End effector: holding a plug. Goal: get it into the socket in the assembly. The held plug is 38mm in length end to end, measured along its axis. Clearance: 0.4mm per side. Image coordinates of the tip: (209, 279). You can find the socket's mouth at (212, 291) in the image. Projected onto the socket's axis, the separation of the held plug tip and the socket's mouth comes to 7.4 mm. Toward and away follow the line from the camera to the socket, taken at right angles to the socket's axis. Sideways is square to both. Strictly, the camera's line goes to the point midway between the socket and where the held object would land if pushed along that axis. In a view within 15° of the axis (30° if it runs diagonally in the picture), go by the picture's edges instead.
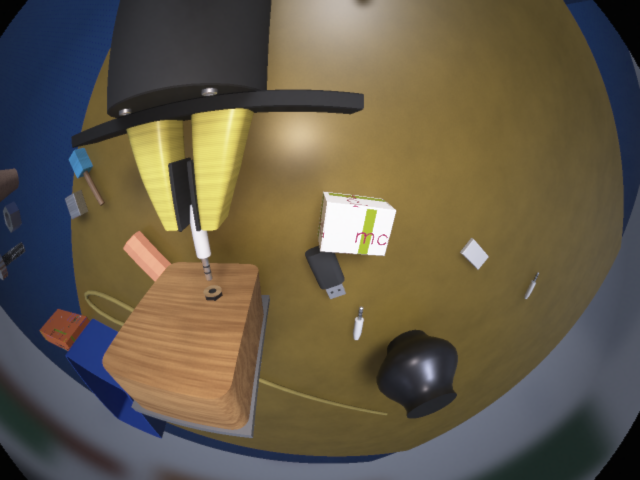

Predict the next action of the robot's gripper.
It's lined up and straight, so push it straight in.
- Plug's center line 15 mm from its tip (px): (203, 252)
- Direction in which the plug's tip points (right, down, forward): [-0.02, 0.90, 0.44]
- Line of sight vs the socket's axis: 54 degrees
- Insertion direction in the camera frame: [-0.02, 0.90, 0.44]
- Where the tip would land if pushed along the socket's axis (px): (212, 291)
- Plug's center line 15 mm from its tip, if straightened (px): (203, 252)
